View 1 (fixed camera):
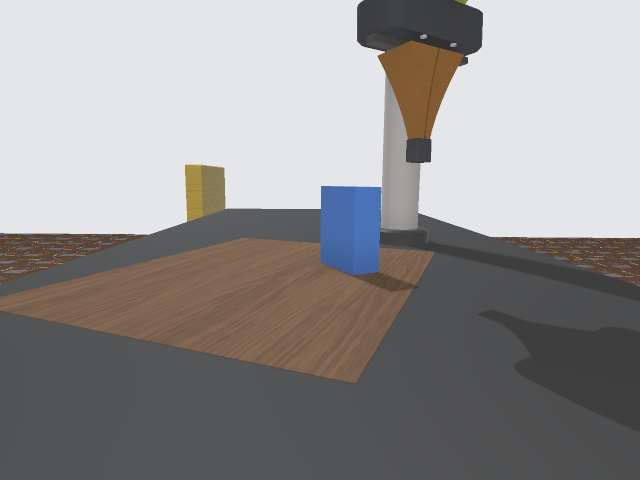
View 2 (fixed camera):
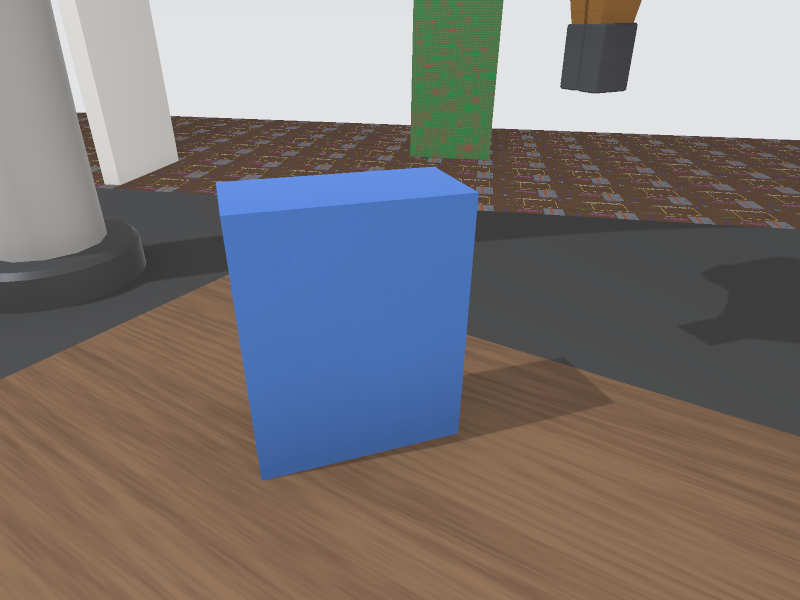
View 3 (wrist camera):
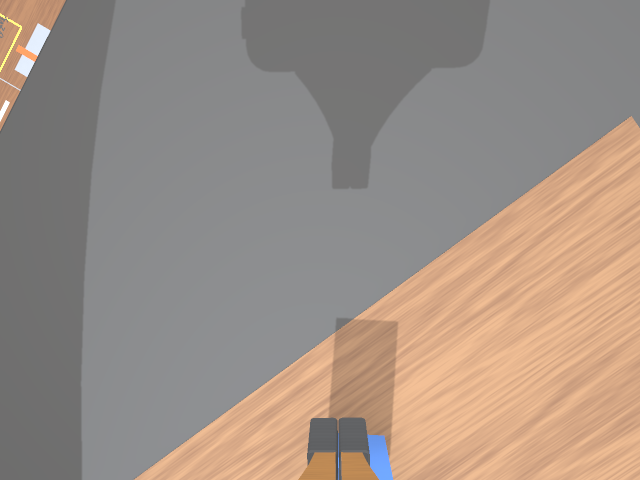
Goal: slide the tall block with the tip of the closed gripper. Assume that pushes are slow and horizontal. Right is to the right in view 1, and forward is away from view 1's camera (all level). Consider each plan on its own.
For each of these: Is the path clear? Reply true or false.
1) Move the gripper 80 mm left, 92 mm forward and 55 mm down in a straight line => false
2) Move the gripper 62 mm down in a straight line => true
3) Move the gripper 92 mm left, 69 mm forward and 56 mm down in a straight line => false
